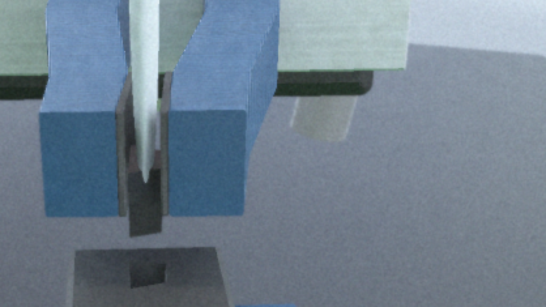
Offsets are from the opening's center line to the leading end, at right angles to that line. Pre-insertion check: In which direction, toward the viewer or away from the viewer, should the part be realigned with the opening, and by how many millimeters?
Toward the viewer, 1.3 mm
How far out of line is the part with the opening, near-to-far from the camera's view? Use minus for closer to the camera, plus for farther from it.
+1.3 mm
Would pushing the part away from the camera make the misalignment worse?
Yes
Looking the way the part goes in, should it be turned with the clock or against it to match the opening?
Against it
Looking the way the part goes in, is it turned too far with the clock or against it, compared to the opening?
With it
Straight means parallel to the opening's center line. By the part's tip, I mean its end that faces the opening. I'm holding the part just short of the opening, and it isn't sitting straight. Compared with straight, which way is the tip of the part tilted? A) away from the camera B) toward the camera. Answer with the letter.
A
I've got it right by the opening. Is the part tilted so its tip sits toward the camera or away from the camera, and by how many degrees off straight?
Tip away from the camera, 7.6°
